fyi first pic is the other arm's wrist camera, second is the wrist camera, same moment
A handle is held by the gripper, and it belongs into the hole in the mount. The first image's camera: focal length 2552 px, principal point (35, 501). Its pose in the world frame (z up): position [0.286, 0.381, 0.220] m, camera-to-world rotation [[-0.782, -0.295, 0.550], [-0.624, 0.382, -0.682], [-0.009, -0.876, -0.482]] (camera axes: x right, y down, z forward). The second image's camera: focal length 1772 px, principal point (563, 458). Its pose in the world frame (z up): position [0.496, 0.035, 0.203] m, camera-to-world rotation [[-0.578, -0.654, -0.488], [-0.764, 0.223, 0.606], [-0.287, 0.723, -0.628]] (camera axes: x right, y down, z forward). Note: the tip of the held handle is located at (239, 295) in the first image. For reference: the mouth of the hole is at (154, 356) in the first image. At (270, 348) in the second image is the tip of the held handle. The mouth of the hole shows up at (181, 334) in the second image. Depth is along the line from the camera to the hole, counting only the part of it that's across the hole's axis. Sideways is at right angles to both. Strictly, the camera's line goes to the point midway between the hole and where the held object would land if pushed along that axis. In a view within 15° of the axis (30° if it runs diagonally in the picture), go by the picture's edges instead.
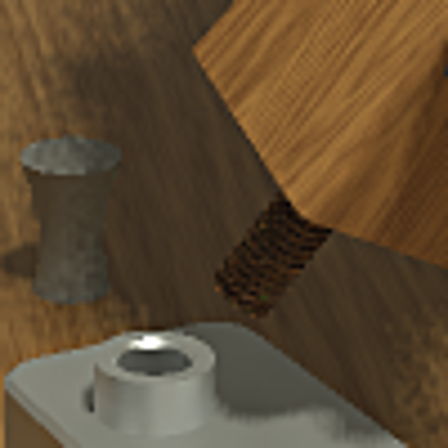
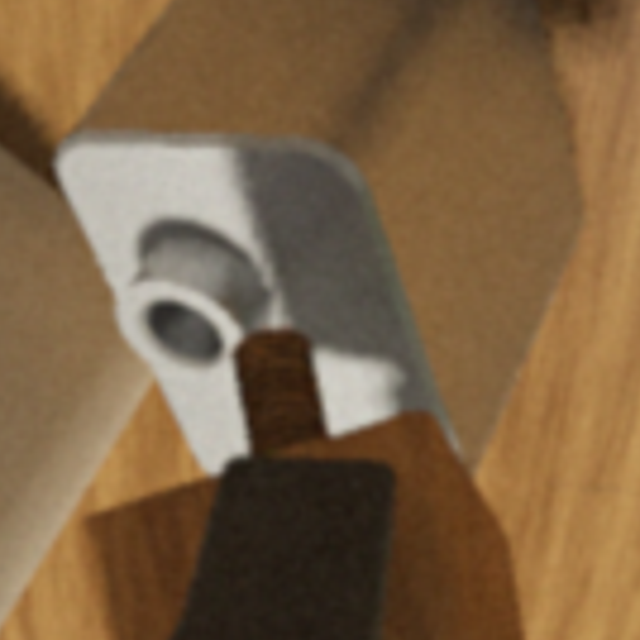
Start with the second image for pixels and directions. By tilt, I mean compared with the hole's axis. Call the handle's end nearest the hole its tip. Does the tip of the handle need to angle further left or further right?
Further right
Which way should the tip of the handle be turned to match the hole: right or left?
Right
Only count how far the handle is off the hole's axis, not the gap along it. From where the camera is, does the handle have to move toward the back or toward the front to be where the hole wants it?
back
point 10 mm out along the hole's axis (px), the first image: (155, 276)
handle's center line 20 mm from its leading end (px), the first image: (342, 165)
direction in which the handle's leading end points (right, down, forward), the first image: [-0.54, 0.69, 0.48]
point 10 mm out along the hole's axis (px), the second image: (137, 405)
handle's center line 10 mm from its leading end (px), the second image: (288, 438)
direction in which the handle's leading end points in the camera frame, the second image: [-0.24, -0.86, 0.46]
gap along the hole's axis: 3.9 mm
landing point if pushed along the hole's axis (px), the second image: (286, 320)
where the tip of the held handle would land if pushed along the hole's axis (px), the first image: (238, 326)
